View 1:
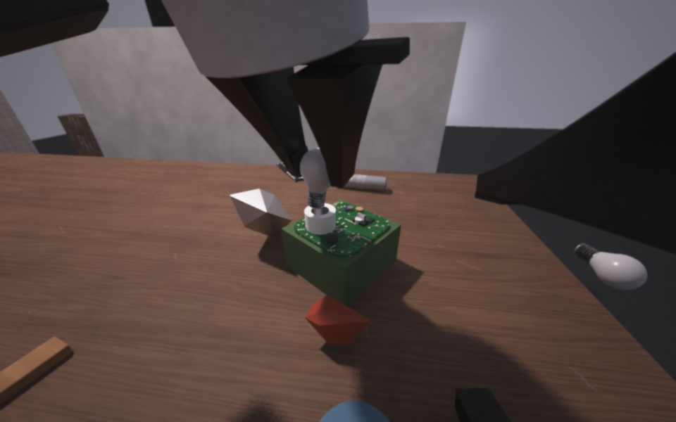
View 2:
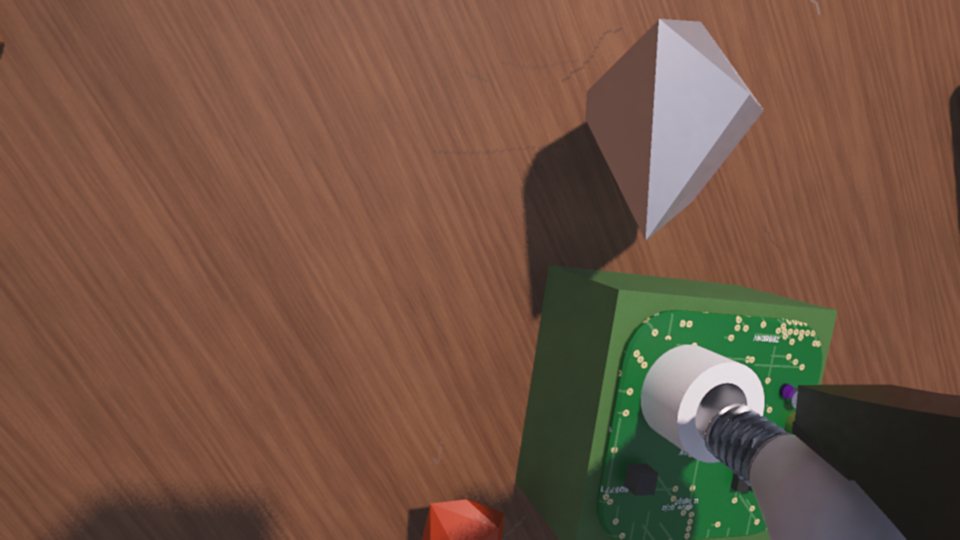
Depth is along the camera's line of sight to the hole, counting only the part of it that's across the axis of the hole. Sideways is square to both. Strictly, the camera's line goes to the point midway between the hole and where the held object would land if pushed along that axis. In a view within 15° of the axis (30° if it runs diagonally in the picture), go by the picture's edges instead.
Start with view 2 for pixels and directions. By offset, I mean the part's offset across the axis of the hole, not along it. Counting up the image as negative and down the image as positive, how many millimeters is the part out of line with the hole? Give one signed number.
+2.2 mm
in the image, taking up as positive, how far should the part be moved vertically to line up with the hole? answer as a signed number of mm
+2.2 mm
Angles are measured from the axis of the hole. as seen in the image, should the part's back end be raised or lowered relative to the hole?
it should be raised.
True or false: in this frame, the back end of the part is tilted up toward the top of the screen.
False
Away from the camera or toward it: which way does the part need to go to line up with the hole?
away
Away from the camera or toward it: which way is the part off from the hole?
toward
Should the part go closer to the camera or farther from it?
Farther
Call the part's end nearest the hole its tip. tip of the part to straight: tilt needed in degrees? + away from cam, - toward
+6°
